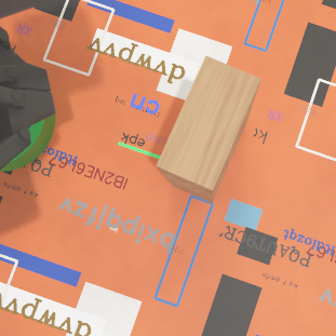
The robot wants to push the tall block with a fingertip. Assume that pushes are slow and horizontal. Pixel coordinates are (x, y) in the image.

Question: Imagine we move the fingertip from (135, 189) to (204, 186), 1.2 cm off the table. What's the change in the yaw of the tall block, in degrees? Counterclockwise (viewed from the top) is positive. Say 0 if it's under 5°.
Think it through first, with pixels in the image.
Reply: In the image, it goes mostly right.
The center of mass is at (209, 141). Projected to the push's height, it's at (209, 152).
The push's line passes below the center of mass.
Pushing right, below the center of mass, turns it counterclockwise.
Answer: 30
